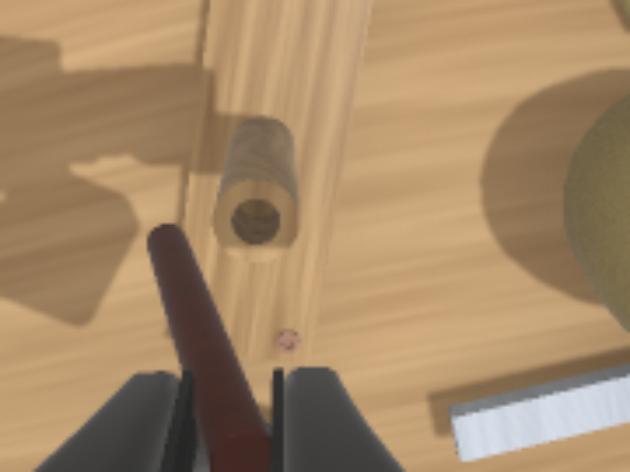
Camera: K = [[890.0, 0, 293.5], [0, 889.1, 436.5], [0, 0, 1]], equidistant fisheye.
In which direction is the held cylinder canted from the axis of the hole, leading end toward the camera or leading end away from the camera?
Away

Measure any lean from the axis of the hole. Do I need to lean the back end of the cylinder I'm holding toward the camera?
No.

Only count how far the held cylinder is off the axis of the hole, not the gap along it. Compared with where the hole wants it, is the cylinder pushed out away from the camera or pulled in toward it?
Pushed out

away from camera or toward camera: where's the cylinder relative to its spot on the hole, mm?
away from camera, 6.0 mm

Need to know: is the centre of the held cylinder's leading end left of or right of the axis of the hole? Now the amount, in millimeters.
Left, 12.5 mm

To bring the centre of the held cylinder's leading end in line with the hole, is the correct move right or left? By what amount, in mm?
Right, 12.5 mm
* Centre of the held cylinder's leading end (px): (166, 242)
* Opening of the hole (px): (255, 221)
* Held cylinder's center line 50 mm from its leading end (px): (220, 395)
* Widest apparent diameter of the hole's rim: 49 px
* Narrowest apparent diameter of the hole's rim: 46 px
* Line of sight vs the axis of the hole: 18 deg
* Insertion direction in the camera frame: [-0.01, -0.52, 0.85]
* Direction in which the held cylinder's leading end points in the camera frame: [-0.24, -0.51, 0.83]
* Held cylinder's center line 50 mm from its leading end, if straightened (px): (110, 403)
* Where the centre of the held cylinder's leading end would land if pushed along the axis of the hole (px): (167, 240)
